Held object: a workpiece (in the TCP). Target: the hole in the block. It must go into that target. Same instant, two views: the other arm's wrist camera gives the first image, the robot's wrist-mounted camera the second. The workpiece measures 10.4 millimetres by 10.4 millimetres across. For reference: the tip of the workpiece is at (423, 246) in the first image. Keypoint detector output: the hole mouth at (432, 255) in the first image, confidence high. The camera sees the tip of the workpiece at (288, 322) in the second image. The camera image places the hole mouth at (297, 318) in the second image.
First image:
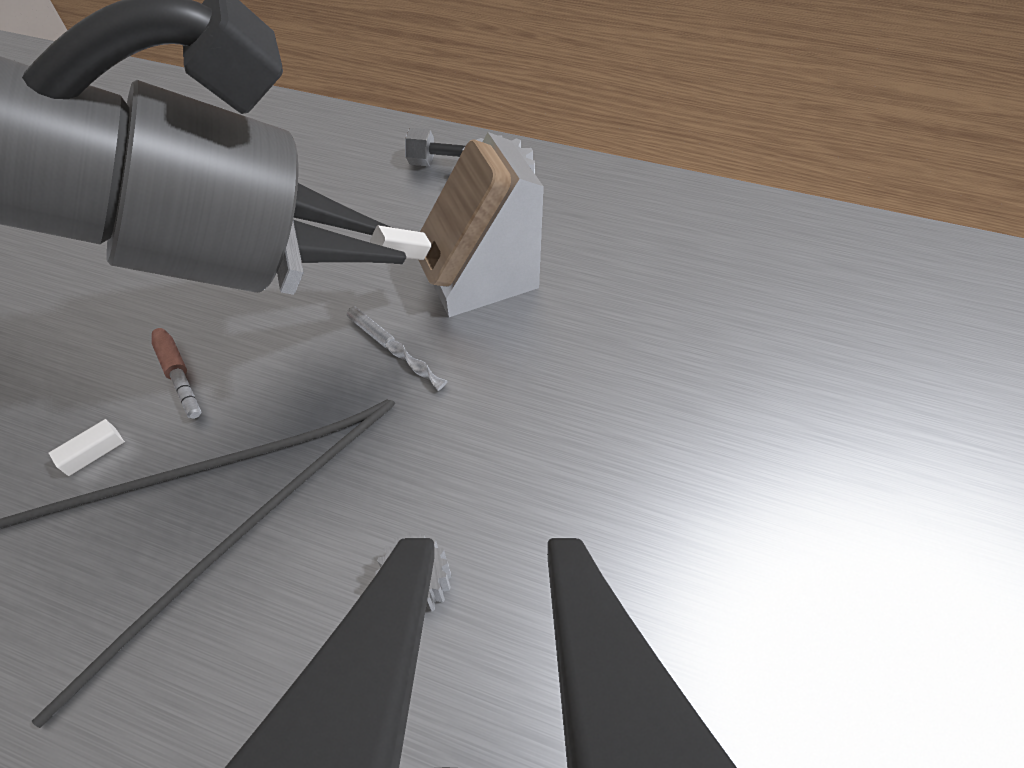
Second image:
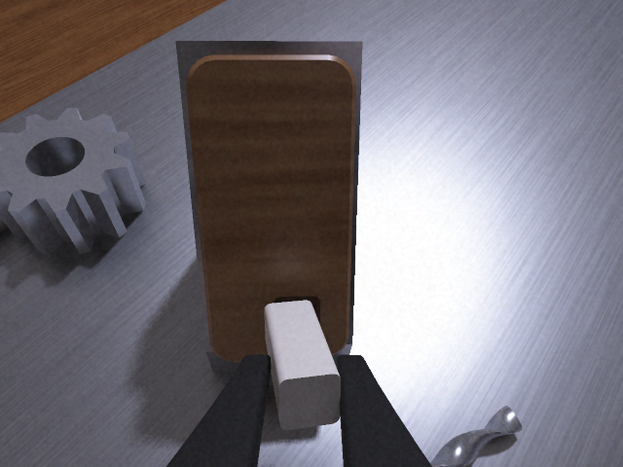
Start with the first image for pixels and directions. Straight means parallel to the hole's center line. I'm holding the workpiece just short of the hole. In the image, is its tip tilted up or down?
Up

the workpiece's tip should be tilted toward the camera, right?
yes

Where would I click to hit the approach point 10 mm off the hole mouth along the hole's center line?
(415, 252)

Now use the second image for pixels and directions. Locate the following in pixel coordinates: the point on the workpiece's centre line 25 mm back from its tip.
(309, 398)

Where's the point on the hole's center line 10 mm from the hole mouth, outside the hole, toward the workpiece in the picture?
(300, 342)

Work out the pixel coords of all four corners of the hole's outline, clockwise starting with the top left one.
(273, 298), (320, 296), (320, 337), (274, 339)

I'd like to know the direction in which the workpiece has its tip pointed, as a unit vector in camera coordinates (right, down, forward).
[-0.19, -0.35, 0.92]

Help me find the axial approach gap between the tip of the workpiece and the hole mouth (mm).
6 mm

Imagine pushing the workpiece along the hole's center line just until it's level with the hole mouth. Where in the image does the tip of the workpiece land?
(287, 309)

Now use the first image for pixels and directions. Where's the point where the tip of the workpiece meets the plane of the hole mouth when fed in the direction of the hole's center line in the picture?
(433, 248)

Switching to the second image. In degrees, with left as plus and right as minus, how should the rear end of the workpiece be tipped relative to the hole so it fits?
+6°

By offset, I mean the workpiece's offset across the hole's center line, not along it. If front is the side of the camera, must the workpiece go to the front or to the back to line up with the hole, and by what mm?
To the back, 3 mm.
